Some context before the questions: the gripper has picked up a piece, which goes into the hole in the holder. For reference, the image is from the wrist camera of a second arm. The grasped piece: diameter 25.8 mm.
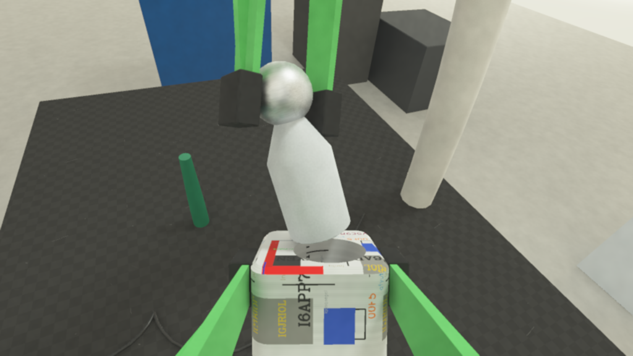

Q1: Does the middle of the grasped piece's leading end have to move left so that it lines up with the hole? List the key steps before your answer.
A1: Leading end at (320, 227), hole at (329, 249)
Gap along the axis ≈ 6.9 mm
Pushed straight in, it lands at (319, 243)
Its miss has a component of 9.5 px left
Scale that way ≈ 2.46 px/mm
Offset = 9.5 / 2.46 = 3.9 mm
Answer: no
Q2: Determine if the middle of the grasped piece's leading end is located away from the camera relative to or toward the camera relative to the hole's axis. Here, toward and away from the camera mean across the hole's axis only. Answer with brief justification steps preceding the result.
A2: Leading end at (320, 227), hole at (329, 249)
Gap along the axis ≈ 6.9 mm
Pushed straight in, it lands at (319, 243)
Its miss has a component of 5.6 px away from the camera
Scale that way ≈ 0.8 px/mm
Offset = 5.6 / 0.8 = 7.0 mm
Answer: away
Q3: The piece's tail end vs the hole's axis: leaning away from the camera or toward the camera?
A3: toward
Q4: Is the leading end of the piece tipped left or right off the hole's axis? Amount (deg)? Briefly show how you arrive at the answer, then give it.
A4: Leading end at (320, 227)
50 mm back along its center line: (285, 109)
If it were straight, that would be at (320, 105)
The difference has a component of 33.0 px left
At about 2.59 px/mm, that's 33.0 / 2.59 = 12.7 mm
Its tail end leans asin(12.7 / 50) = 15° that way, so its leading end points right
Answer: right, 15°
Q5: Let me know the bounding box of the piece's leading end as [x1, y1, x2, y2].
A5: [291, 213, 349, 243]
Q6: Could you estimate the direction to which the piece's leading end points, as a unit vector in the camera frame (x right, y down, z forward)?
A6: [0.26, 0.93, 0.27]
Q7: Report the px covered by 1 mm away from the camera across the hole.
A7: 0.9
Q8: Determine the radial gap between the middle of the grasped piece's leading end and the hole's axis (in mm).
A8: 7.9 mm
